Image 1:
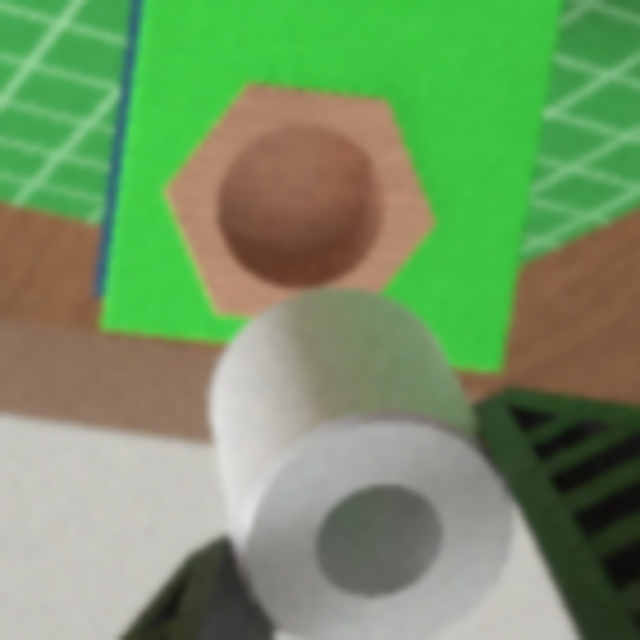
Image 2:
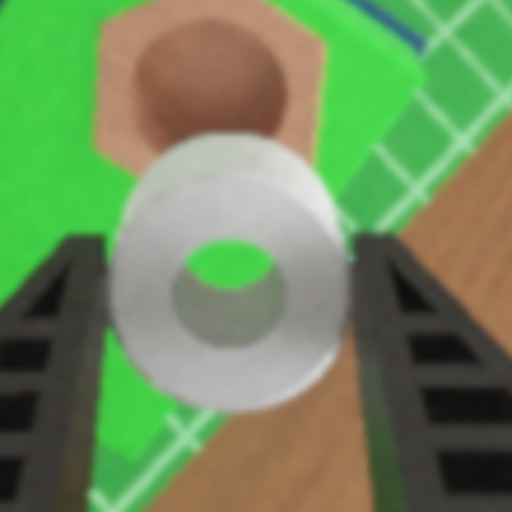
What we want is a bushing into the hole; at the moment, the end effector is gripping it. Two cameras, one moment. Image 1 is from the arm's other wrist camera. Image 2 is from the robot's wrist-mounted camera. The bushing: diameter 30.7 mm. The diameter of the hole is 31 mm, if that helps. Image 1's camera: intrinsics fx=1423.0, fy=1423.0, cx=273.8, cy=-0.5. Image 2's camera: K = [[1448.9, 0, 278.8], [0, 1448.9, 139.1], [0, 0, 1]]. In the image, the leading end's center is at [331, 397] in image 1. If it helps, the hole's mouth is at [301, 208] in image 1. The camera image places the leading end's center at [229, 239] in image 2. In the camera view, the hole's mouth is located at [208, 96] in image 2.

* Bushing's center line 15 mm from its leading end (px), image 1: [353, 464]
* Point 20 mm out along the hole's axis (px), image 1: [312, 240]
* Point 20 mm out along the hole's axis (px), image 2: [206, 126]
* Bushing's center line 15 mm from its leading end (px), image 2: [229, 265]
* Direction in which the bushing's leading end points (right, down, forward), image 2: [-0.04, -0.16, 0.99]
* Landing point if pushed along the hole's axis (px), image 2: [230, 93]
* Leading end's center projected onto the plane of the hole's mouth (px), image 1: [282, 222]

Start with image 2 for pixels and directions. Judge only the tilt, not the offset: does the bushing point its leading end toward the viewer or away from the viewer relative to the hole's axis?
Away

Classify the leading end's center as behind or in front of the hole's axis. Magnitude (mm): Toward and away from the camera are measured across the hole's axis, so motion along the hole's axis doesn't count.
0.8 mm in front

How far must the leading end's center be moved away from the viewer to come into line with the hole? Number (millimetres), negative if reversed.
0.8

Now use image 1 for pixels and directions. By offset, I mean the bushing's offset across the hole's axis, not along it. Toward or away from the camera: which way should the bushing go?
Toward the camera

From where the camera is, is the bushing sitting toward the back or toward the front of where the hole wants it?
back
